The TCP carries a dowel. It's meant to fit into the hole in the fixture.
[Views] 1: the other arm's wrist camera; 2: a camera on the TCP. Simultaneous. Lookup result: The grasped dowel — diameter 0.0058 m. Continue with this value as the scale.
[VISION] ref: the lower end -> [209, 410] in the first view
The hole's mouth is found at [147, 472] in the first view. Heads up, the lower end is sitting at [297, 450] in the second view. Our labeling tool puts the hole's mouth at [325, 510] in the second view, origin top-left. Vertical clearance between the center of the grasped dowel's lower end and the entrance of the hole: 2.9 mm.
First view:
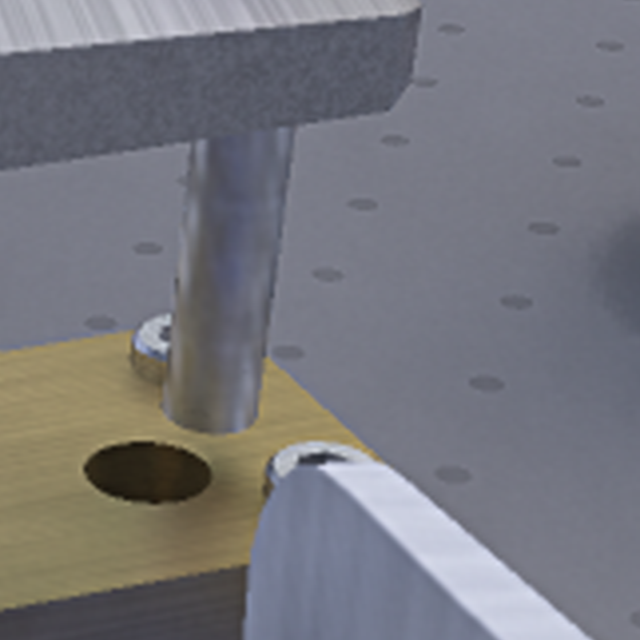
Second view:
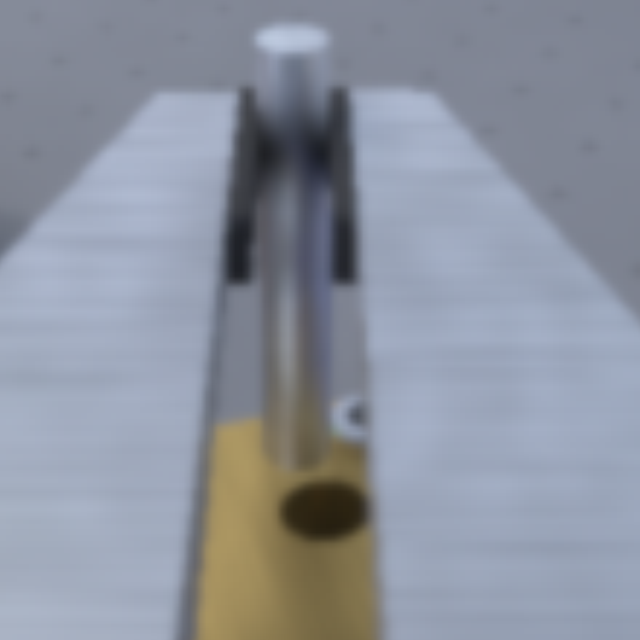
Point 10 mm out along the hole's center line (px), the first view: [157, 326]
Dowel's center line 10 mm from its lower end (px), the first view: [227, 266]
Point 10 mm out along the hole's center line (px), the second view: [320, 407]
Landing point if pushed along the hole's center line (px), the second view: [298, 479]
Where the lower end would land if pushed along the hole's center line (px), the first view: [206, 451]
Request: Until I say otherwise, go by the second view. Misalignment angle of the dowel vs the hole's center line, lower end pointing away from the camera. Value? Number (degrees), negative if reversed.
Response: -2
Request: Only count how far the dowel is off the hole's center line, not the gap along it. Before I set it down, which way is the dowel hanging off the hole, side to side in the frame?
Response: Left
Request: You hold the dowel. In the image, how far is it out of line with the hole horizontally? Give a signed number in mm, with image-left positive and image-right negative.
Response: +2.1 mm
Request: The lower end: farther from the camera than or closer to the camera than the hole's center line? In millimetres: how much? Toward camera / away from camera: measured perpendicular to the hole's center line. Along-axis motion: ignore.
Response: 4.1 mm farther
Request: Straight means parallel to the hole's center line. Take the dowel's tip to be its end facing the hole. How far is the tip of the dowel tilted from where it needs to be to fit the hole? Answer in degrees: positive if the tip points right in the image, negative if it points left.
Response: -2°
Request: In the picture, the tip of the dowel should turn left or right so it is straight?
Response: right
